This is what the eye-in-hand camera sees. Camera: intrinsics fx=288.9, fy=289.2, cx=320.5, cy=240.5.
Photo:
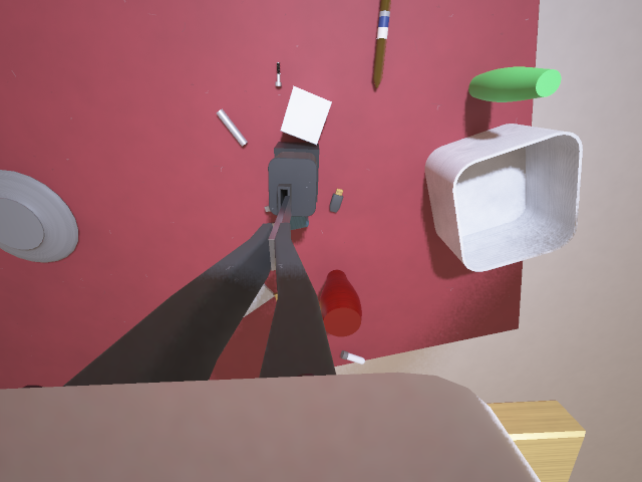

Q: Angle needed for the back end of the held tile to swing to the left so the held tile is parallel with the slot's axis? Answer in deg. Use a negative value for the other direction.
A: 0
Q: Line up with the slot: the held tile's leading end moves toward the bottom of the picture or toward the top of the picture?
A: up
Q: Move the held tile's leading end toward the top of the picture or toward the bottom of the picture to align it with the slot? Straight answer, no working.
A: up
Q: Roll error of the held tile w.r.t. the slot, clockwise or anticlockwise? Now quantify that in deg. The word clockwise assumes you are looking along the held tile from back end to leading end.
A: 4° anticlockwise
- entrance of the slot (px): [284, 200]
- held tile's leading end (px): [288, 205]
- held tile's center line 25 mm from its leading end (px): [285, 215]
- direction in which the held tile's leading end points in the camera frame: [-0.03, -0.36, 0.93]
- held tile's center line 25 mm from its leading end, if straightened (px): [285, 215]
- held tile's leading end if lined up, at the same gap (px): [282, 203]
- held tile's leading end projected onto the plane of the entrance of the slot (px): [289, 202]
